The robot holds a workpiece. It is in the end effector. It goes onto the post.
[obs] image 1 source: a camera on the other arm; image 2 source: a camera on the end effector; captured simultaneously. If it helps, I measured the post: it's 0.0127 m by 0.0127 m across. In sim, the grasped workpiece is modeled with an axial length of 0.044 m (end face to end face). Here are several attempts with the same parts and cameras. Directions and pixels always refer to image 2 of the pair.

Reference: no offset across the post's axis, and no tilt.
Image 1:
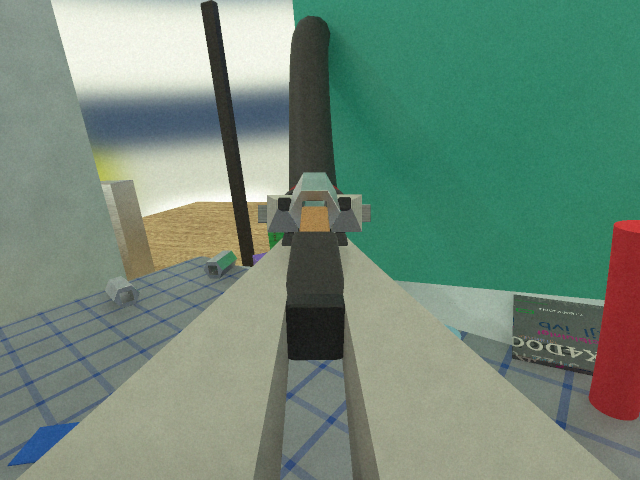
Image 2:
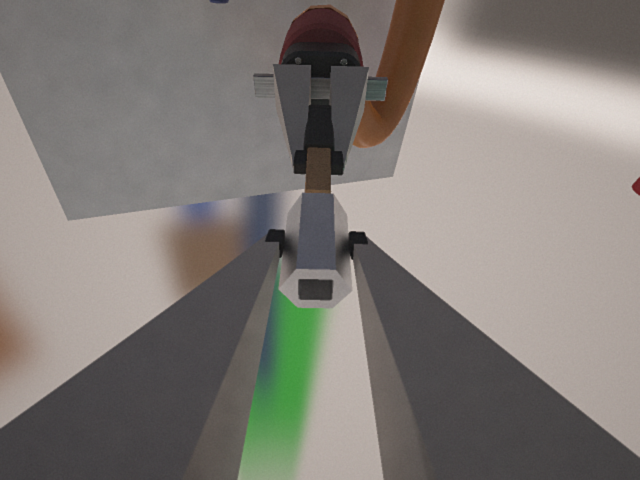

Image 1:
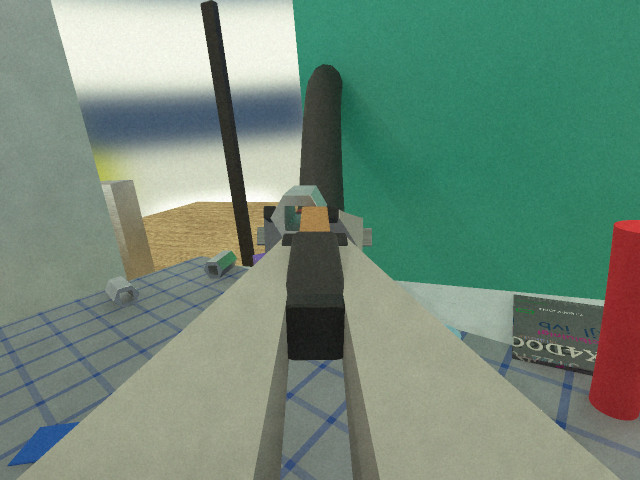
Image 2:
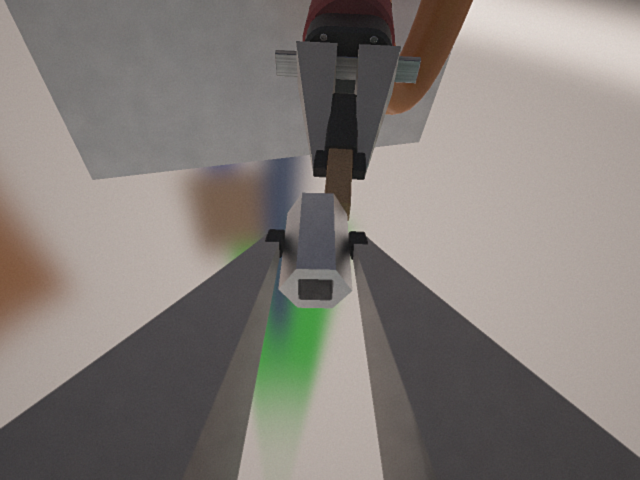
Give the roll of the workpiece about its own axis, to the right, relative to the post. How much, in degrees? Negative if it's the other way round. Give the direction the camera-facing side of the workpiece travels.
0

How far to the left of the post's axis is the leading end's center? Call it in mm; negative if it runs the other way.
+8.9

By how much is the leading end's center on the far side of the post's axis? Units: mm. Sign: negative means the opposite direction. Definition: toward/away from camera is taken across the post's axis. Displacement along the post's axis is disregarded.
-0.5

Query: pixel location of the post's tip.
(336, 211)

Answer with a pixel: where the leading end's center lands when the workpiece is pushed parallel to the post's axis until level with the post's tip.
(317, 209)

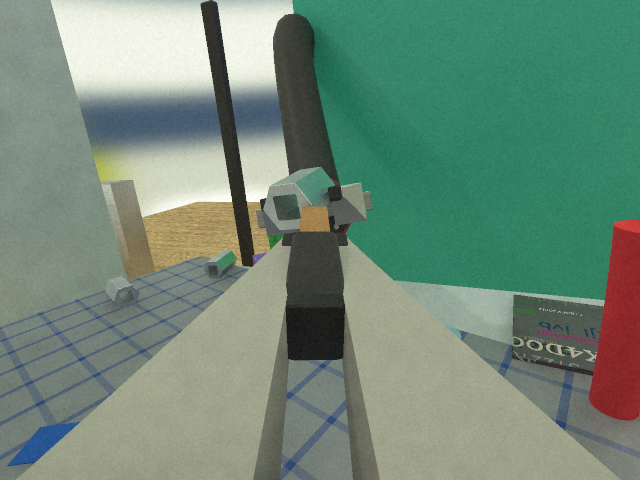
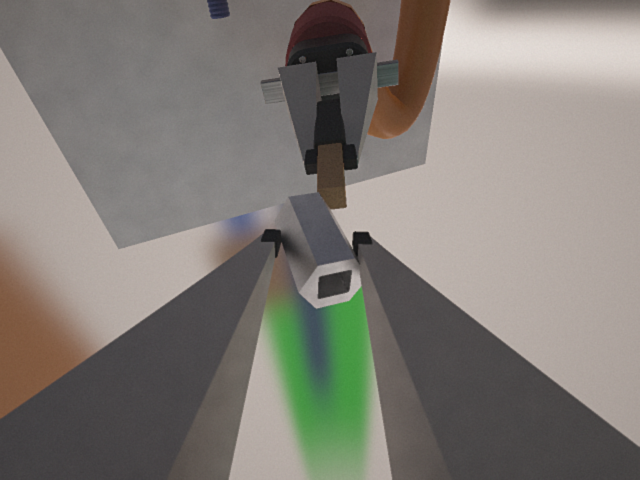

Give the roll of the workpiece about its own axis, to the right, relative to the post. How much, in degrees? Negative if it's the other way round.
+11

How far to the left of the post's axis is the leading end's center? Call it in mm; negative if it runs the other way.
+13.2

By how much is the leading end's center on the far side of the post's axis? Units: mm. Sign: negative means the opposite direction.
+6.9

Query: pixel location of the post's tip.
(332, 198)

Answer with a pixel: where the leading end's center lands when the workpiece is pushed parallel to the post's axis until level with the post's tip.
(303, 209)

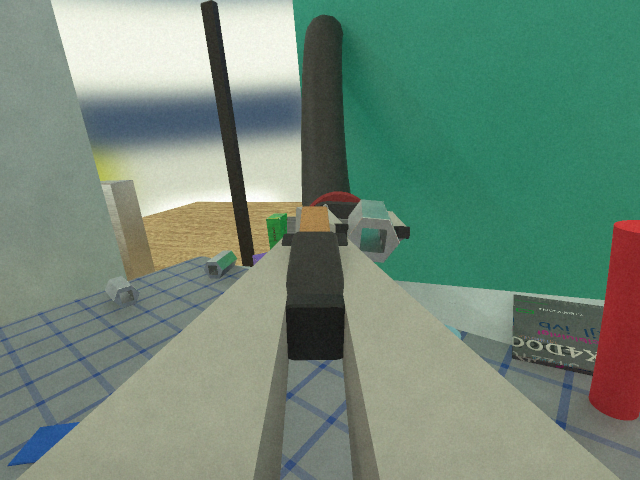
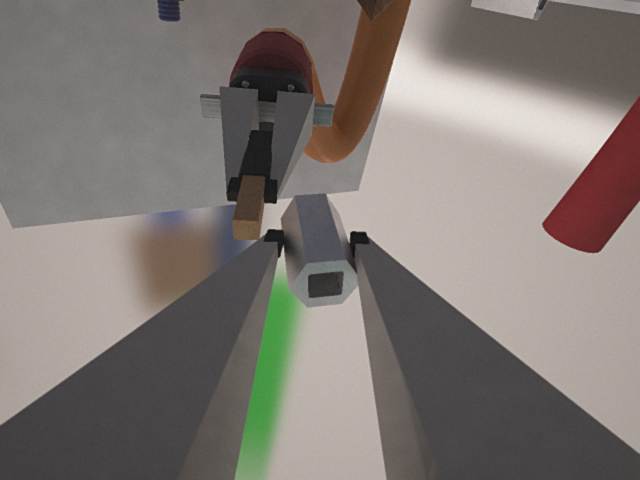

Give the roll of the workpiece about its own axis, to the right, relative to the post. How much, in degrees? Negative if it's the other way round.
-4

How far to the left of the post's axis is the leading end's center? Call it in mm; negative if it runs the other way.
-29.7

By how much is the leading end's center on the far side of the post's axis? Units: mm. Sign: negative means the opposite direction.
-14.8

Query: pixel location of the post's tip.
(246, 230)

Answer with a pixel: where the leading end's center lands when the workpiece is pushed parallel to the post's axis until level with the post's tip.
(310, 213)
